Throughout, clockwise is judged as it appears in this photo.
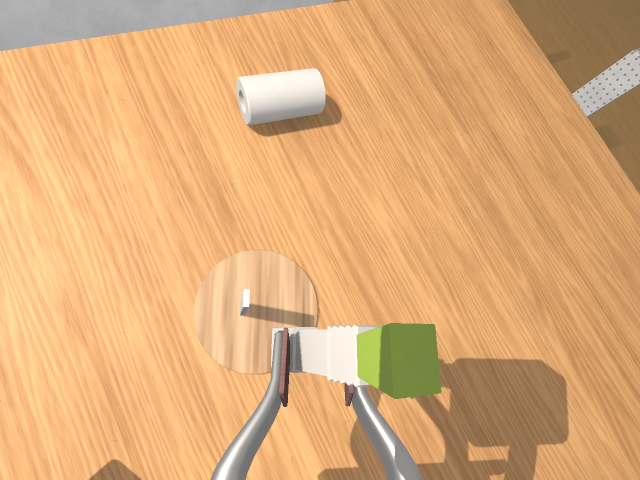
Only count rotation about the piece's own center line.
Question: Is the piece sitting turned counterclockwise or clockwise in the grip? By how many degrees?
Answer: 0°
